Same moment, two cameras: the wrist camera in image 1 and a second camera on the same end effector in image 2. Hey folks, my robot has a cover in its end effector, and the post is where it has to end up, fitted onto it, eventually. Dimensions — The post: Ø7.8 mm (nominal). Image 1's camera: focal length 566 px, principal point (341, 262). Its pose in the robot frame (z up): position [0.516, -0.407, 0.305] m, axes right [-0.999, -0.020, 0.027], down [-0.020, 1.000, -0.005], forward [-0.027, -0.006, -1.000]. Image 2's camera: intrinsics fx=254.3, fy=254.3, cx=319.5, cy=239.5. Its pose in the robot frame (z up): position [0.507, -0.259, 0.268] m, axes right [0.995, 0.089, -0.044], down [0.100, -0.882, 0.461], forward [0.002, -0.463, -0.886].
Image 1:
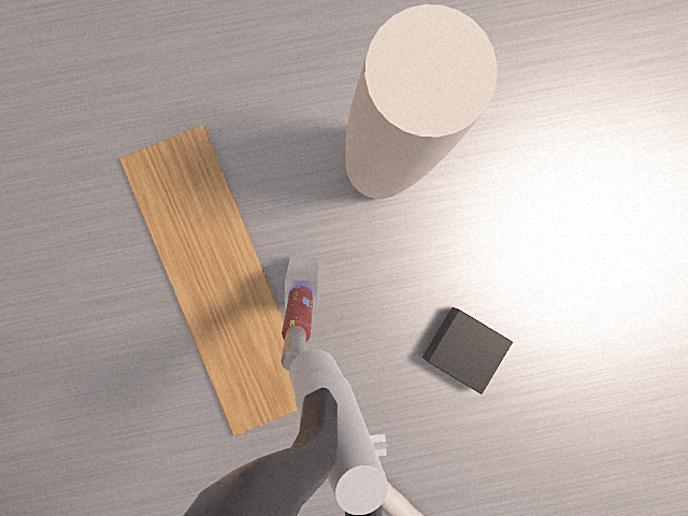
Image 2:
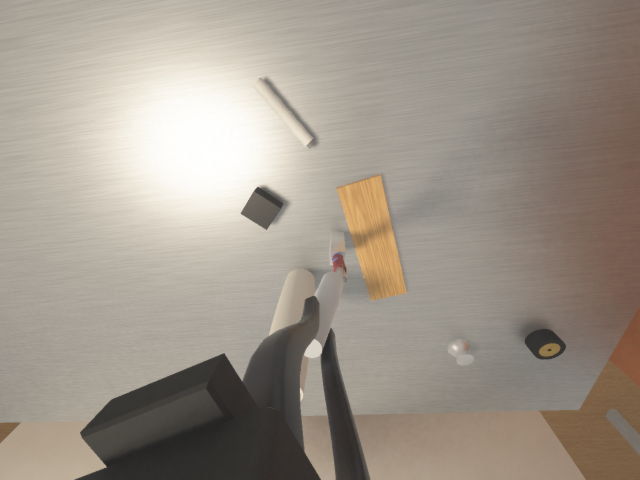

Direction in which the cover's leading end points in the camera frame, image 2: [0.20, -0.29, 0.94]
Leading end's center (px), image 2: (332, 281)
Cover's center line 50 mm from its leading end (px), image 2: (319, 321)
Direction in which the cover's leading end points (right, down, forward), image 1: [-0.19, -0.16, 0.97]
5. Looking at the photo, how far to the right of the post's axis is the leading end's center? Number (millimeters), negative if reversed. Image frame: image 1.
7
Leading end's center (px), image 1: (313, 372)
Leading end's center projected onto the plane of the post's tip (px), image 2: (332, 279)
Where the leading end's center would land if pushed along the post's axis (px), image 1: (313, 363)
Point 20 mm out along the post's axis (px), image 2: (344, 290)
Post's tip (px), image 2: (342, 280)
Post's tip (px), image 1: (292, 362)
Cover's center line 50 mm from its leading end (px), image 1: (342, 443)
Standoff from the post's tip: 6 mm
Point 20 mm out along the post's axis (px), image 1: (288, 392)
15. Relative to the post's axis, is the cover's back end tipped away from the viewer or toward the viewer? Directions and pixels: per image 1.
Toward
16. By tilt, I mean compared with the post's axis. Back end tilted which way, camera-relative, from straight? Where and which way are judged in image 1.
Toward the camera.
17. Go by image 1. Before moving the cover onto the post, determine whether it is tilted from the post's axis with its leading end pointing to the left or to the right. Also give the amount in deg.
Left, 9°
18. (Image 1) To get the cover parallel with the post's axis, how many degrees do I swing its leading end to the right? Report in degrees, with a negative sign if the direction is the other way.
9
